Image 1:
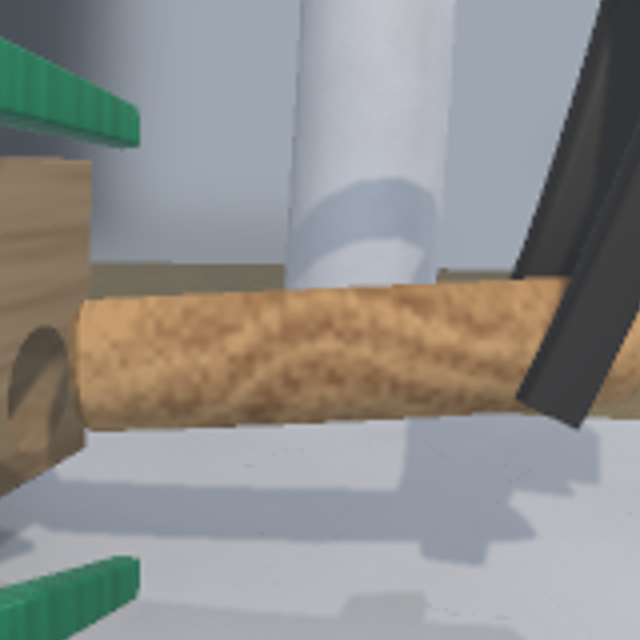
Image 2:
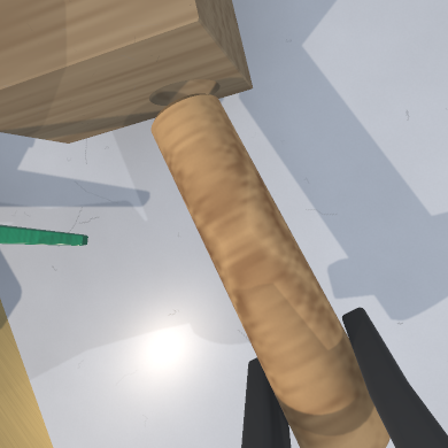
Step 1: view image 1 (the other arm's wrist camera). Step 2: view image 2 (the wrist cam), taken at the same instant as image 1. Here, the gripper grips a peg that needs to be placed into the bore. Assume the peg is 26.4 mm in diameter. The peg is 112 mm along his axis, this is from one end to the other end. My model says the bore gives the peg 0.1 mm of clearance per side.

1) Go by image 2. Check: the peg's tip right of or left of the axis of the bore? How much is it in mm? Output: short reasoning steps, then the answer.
Tip at (184, 113), bore at (185, 93)
Gap along the axis ≈ 8.8 mm
Pushed straight in, it lands at (179, 89)
Its miss has a component of 5.1 px left
Scale that way ≈ 2.76 px/mm
Offset = 5.1 / 2.76 = 1.8 mm
Final answer: 1.8 mm left

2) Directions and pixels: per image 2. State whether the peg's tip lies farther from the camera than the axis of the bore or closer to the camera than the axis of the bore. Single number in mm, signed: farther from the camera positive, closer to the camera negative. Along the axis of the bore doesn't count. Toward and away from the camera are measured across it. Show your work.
Image 2: tip at (184, 113), bore at (185, 93)
Image 1: tip at (79, 366), bore at (40, 389)
Let g be the gap along the axis, d the offset away from image 2's camera, and s the offset to the right in image 2
s ≈ -1.8 mm
In image 2 it looks 6.6 mm out along the axis: 0.95 g + 0.32 d = 6.6
In image 1 it looks -5.7 mm across the axis (down is positive): 1.0 d + 0.05 s = -5.7
Solving: g = 8.8 mm, d = -5.6 mm
Final answer: -5.6

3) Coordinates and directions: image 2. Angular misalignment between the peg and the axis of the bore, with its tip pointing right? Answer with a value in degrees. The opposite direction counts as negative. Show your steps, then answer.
Tip at (184, 113)
50 mm back along its center line: (248, 240)
If it were straight, that would be at (214, 253)
The difference has a component of 35.3 px right
At about 3.05 px/mm, that's 35.3 / 3.05 = 11.6 mm
Its tail end leans asin(11.6 / 50) = 13° that way, so its tip points left
Final answer: -13

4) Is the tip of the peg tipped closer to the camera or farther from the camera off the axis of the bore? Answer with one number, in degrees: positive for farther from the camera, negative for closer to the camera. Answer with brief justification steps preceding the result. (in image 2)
If it were straight, the peg would be seen about 74° from end-on
It's seen about 64° from end-on
Its tail end leans 74 - 64 = 10° closer to the camera, so its tip points farther from the camera
Final answer: 10
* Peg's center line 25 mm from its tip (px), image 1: (205, 361)
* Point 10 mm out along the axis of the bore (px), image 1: (84, 396)
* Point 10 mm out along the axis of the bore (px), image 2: (190, 119)
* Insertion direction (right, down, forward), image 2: [-0.22, -0.97, 0.12]
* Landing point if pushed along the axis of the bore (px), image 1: (40, 361)
